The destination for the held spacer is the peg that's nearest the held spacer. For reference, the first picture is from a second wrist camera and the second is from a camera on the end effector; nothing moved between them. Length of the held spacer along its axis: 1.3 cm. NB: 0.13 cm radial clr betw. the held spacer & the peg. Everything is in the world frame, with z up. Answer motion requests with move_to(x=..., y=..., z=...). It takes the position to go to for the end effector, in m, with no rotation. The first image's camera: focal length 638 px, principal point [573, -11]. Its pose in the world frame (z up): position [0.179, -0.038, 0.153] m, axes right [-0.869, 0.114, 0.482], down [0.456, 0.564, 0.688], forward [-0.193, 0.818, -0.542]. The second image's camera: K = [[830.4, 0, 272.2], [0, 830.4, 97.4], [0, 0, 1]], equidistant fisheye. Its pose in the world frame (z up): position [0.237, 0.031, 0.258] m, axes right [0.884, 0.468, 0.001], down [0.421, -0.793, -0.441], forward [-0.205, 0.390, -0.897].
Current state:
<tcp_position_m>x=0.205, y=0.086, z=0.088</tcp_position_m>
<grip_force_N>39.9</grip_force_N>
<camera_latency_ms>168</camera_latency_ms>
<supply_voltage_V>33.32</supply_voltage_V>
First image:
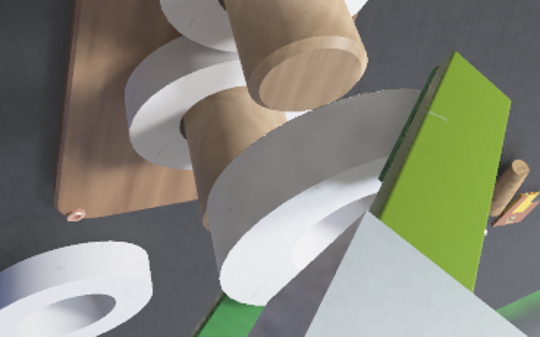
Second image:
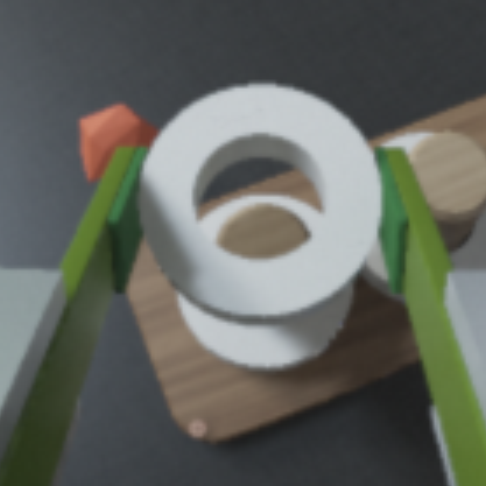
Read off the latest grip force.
39.9 N
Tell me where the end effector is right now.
x=0.205, y=0.086, z=0.088
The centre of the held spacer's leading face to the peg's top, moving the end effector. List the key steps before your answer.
Now at x=0.205, y=0.086, z=0.088
Move by x=0.001, y=-0.001, z=-0.023
x: 0.205 + 0.001 = 0.206
y: 0.086 - 0.001 = 0.085
z: 0.088 - 0.023 = 0.065
So: move_to(x=0.206, y=0.085, z=0.065)
